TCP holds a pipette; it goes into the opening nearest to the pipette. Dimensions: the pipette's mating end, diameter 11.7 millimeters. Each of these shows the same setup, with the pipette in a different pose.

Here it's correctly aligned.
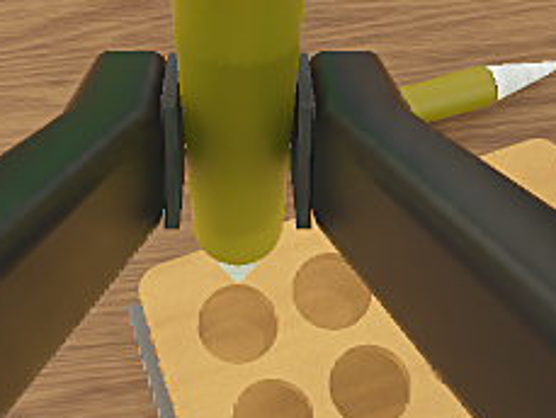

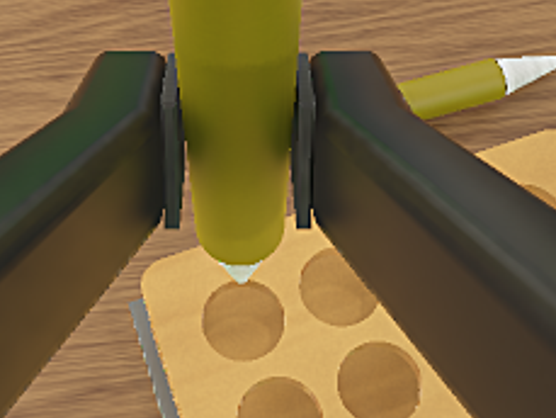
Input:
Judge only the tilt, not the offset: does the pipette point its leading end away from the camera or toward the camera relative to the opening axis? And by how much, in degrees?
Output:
0 deg

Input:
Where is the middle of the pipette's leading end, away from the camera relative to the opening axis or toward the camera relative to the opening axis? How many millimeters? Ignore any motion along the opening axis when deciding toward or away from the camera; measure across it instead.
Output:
Away, 0.9 mm

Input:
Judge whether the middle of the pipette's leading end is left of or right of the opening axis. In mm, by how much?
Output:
Left, 0.4 mm
